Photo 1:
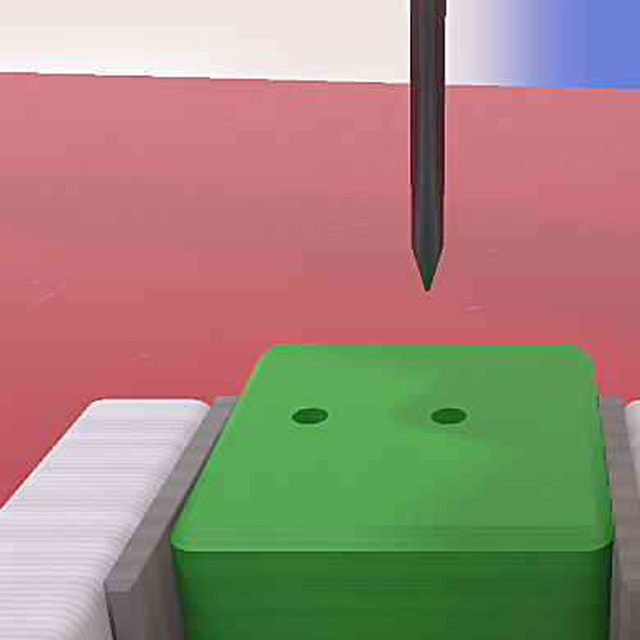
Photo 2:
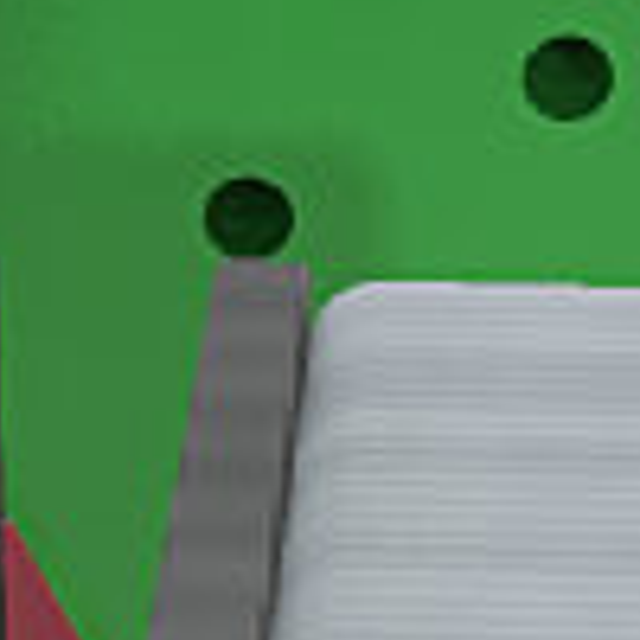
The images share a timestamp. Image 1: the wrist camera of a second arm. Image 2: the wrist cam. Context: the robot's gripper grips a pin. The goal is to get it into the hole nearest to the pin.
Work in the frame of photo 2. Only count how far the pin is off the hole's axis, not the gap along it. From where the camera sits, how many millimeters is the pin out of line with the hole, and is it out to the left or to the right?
1.5 mm, to the right
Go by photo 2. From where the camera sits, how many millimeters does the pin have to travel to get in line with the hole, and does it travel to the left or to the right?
1.5 mm, to the left
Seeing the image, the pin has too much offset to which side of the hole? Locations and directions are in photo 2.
The right
